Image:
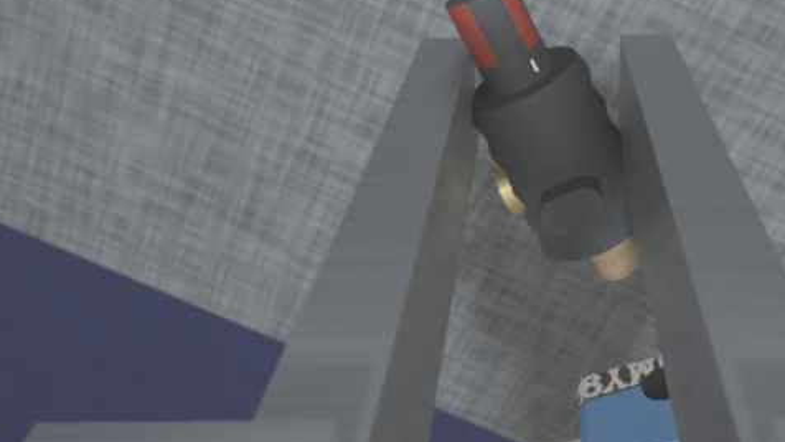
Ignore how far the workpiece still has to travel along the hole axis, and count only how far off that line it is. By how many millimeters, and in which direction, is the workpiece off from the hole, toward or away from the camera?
2 mm away from the camera
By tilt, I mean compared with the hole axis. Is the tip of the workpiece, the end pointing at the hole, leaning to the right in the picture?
Yes
